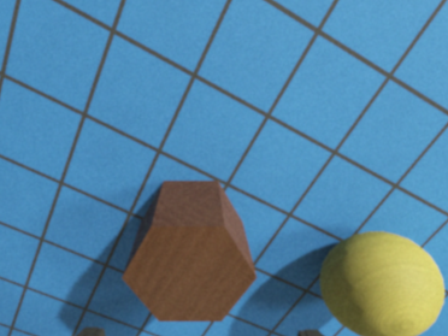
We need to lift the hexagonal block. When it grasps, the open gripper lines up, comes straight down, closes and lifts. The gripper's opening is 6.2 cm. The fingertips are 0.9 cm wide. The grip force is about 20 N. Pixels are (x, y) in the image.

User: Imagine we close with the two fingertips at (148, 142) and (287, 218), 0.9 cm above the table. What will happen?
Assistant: A finger catches its edge, and pushes it aside.
